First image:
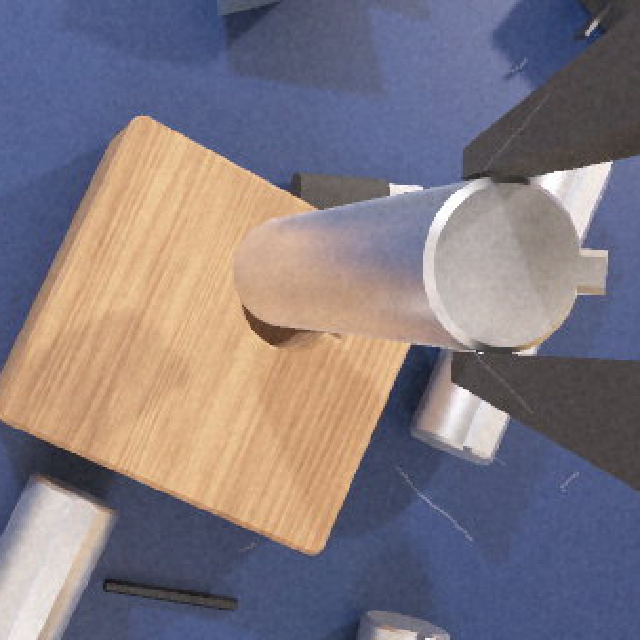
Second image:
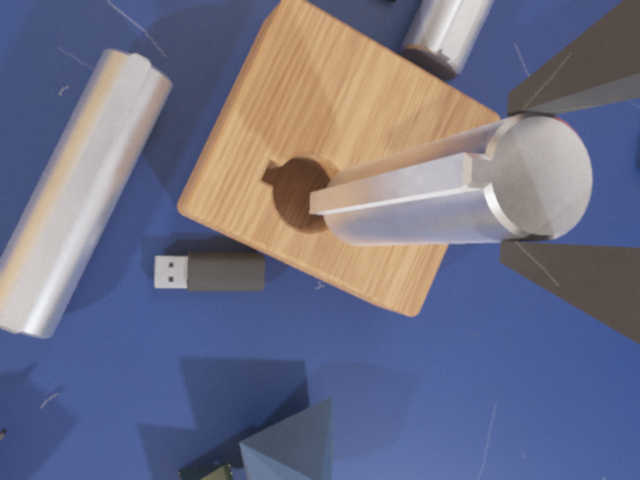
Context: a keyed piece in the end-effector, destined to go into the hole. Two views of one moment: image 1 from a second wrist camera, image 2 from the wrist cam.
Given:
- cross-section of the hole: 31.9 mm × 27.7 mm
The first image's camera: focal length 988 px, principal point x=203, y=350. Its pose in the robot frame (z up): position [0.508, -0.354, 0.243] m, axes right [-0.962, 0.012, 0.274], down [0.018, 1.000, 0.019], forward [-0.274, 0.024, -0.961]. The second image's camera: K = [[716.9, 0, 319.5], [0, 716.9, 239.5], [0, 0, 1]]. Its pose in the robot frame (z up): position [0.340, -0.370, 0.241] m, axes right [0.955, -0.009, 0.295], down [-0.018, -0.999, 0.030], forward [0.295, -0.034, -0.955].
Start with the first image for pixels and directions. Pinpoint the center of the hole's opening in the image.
x=291, y=297
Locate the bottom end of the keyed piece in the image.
x=283, y=272
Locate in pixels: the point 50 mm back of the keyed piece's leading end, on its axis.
x=368, y=269
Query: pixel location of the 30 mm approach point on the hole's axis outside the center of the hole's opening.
x=337, y=293
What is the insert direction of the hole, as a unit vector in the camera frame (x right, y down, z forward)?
[-0.27, -0.02, 0.96]
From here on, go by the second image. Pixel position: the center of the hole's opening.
x=310, y=192
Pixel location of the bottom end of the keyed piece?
x=358, y=206
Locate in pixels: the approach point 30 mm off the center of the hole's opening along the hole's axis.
x=337, y=189
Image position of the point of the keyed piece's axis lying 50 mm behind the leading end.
x=427, y=194
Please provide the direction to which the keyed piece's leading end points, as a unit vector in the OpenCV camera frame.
[-0.32, 0.02, 0.95]
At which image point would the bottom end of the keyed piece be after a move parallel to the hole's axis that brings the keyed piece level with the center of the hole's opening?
x=338, y=207
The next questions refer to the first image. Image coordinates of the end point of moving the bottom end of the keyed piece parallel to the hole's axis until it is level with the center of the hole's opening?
x=255, y=276
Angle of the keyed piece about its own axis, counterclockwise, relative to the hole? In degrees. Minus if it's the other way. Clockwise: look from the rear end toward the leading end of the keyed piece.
22
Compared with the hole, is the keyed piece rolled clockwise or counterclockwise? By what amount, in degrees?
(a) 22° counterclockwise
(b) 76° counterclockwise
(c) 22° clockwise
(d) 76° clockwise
a
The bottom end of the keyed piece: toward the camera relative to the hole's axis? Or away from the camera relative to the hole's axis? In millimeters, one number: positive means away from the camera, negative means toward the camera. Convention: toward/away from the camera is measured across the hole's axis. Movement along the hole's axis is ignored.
-9
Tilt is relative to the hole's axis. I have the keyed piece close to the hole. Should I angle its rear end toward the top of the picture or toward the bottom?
Top
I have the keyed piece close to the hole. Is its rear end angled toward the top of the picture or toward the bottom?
Bottom
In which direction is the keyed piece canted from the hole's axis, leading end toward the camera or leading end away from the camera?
away
